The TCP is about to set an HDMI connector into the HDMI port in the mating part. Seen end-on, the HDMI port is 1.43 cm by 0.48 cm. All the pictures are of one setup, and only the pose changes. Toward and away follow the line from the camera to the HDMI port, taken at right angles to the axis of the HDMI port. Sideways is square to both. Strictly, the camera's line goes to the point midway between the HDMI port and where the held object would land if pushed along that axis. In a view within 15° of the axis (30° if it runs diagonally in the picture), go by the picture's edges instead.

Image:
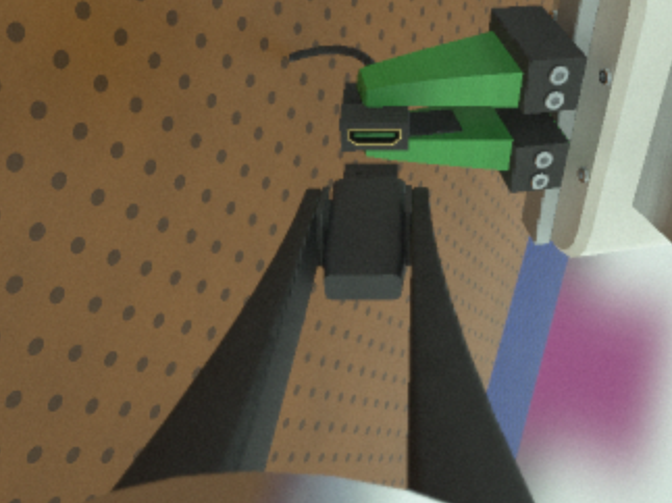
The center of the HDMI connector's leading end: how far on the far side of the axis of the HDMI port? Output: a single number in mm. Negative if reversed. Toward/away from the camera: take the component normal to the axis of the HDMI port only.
0.0

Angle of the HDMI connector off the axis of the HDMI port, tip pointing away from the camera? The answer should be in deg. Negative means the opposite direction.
0.0

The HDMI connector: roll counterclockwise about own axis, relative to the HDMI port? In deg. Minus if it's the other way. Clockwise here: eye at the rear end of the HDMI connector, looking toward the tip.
0.0

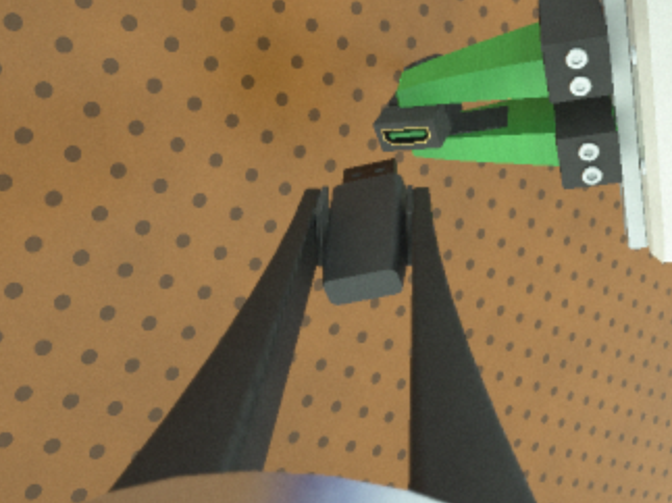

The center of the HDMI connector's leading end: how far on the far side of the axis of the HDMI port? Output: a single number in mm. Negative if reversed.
-2.6

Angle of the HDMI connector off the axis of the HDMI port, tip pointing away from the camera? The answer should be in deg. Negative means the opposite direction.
9.6

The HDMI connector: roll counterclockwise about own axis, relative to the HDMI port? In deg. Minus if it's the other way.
-2.5

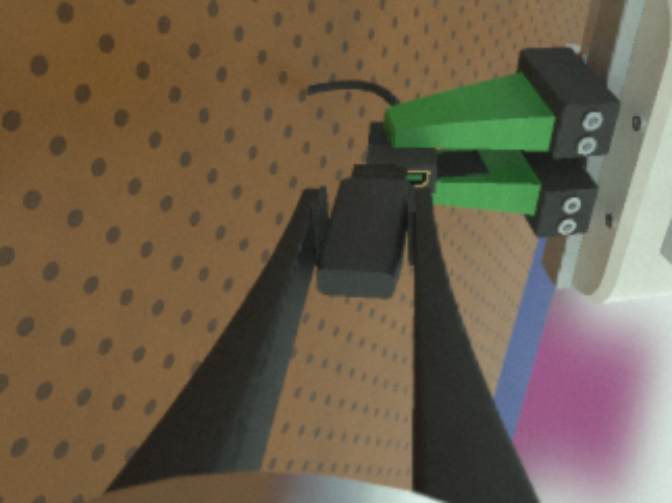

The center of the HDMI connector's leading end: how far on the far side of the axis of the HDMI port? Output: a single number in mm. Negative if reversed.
-4.8

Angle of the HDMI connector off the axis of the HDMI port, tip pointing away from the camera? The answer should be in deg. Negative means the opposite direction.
0.0

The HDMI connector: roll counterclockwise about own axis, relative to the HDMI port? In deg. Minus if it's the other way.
1.6

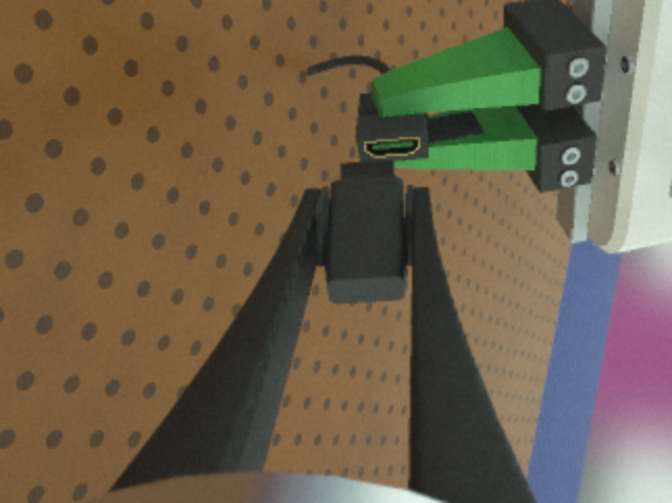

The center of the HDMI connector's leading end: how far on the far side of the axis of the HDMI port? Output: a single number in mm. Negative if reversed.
0.8

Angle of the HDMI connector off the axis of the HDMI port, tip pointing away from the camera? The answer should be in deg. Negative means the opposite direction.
-1.9

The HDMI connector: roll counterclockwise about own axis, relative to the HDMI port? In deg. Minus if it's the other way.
-4.1

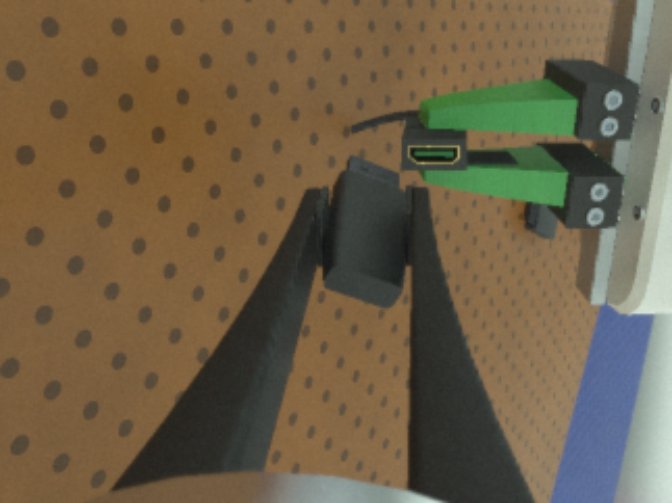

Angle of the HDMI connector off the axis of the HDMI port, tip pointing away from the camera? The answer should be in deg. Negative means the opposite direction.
-15.9

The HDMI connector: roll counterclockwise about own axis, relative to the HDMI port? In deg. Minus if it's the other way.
-27.1

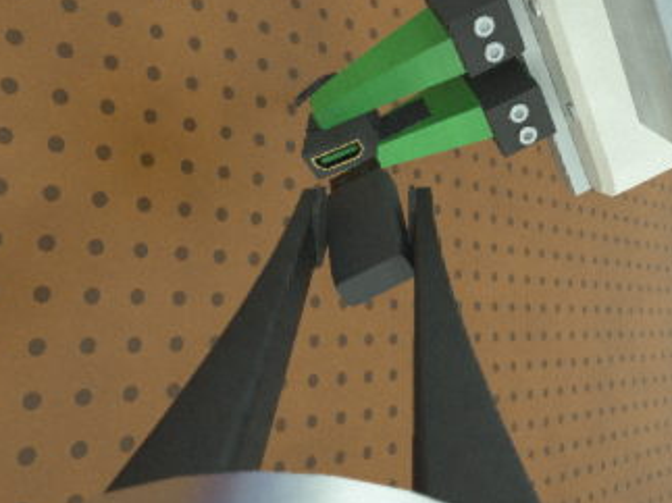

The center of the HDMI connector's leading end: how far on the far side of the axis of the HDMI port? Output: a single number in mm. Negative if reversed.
-3.6

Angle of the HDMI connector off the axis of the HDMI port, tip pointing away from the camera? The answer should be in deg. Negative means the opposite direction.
4.9

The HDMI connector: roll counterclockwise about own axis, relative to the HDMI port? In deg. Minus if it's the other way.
-0.2
